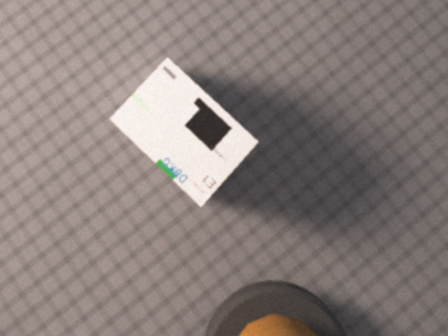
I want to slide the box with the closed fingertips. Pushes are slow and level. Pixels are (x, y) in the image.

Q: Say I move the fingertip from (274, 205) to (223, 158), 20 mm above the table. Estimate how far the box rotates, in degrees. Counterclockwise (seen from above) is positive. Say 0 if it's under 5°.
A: 0
